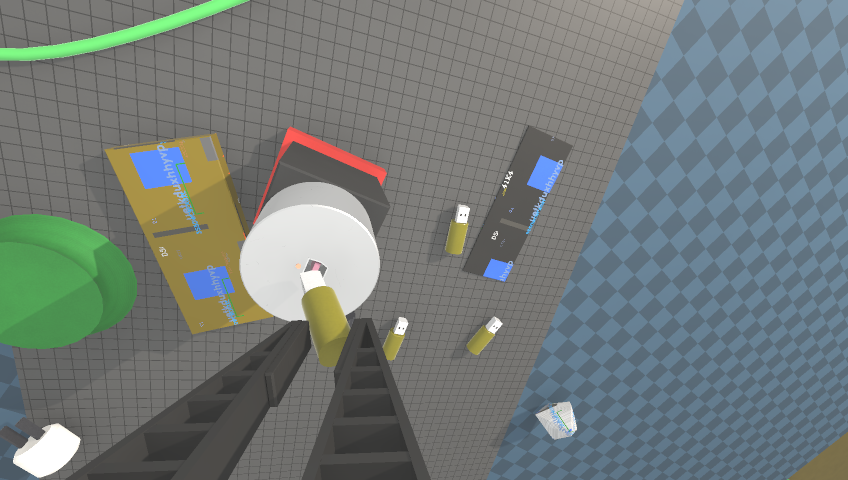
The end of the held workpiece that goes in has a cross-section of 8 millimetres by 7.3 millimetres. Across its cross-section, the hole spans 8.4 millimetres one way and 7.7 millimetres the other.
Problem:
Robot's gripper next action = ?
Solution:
Swing the held workpiece's tail end 16.7° left and 9.9° to the near side, pivoting on its tip. Turn it 27.6° clockwise, as seen from its tail end. Shift the held workpiece 0.13 cm right. Then slide it straight in.
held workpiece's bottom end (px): [310, 278]
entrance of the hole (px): [315, 271]
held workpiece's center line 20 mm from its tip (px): [324, 315]
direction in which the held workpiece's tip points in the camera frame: [-0.46, -0.54, 0.70]
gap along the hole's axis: 0.62 cm
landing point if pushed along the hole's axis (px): [311, 270]
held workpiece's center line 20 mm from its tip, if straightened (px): [307, 307]
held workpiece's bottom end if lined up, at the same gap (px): [314, 278]
